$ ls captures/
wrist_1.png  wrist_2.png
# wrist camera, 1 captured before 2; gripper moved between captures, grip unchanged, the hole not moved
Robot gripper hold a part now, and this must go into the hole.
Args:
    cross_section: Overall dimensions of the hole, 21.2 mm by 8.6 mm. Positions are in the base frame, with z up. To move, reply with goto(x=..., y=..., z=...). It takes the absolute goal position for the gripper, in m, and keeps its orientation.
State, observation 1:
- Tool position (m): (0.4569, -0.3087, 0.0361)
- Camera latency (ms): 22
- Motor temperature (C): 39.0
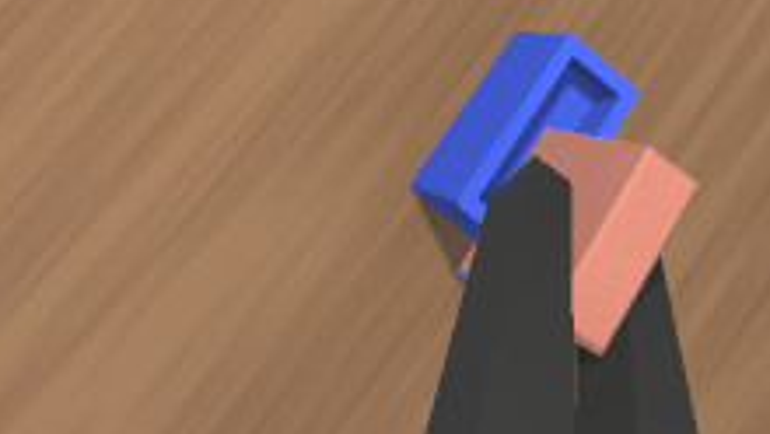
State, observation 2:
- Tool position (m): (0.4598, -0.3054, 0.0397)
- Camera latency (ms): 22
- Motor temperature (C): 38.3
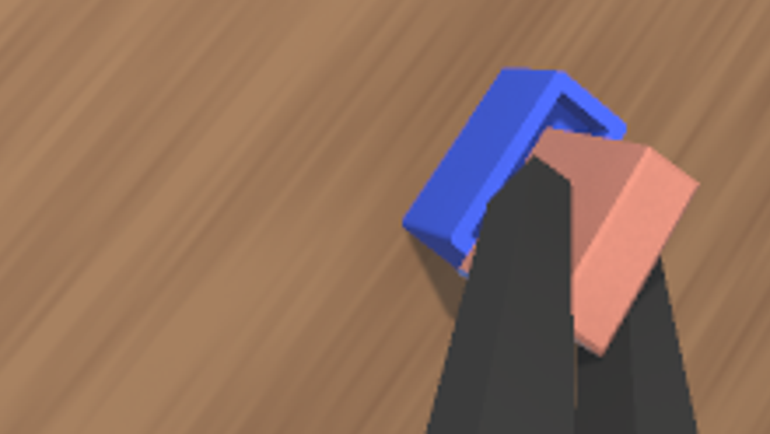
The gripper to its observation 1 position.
goto(x=0.4569, y=-0.3087, z=0.0361)
